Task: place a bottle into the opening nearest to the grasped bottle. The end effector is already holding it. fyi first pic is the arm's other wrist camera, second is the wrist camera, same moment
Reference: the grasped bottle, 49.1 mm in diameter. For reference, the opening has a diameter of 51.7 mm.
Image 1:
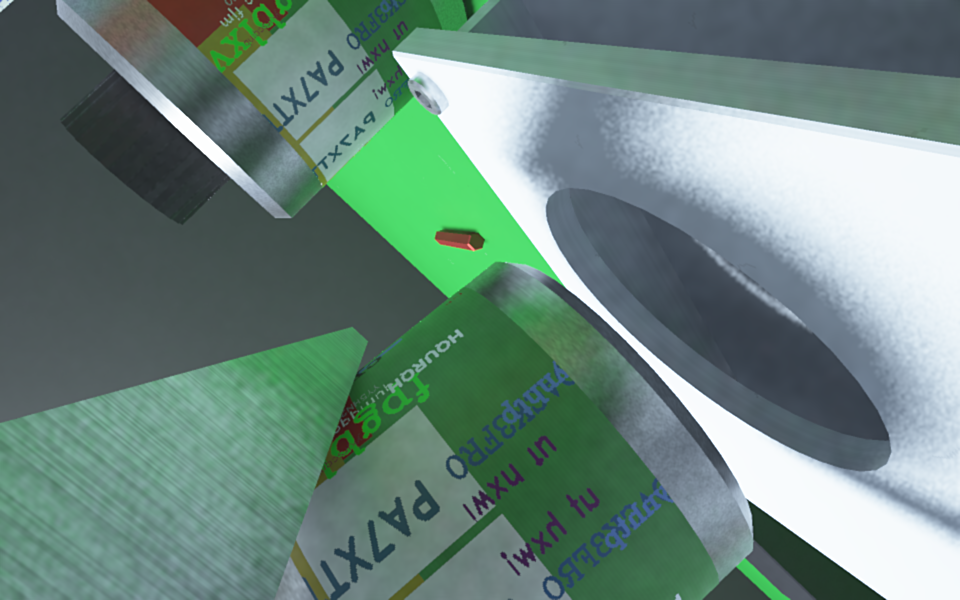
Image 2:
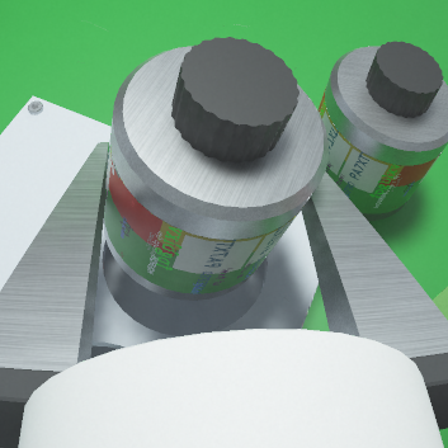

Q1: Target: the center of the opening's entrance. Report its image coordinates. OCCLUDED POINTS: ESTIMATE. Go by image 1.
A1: (693, 331)
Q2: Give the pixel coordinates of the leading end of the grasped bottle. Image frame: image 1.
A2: (616, 394)
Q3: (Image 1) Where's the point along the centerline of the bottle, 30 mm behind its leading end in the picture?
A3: (445, 544)
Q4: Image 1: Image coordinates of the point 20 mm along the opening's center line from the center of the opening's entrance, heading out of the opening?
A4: (592, 446)
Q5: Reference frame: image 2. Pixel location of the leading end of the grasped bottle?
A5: (186, 224)
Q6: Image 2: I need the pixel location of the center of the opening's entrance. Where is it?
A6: (185, 256)
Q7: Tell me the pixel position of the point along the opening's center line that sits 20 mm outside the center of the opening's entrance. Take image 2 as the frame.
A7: (188, 226)
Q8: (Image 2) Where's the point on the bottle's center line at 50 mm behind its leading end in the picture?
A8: (227, 115)
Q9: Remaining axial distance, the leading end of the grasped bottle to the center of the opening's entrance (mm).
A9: 12.2 mm
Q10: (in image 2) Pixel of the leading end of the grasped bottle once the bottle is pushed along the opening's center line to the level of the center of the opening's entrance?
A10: (184, 242)
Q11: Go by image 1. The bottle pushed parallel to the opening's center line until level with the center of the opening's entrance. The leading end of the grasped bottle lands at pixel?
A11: (675, 329)
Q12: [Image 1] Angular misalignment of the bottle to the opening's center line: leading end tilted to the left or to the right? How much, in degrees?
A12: right, 7.0°
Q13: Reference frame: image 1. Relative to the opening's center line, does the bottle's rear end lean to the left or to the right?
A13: left
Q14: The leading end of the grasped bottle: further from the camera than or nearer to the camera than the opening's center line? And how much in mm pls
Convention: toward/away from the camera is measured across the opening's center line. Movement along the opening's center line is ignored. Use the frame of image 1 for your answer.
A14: further, 4.5 mm
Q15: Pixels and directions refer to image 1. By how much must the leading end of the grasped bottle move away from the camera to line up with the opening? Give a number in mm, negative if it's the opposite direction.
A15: -4.5
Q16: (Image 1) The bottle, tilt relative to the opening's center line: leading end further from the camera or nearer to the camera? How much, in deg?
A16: further, 3.7°
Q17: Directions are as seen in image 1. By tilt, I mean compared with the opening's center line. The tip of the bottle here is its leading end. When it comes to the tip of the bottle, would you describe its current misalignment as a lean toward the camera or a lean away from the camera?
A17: Away
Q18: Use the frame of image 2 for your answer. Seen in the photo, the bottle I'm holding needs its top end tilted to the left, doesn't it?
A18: Yes
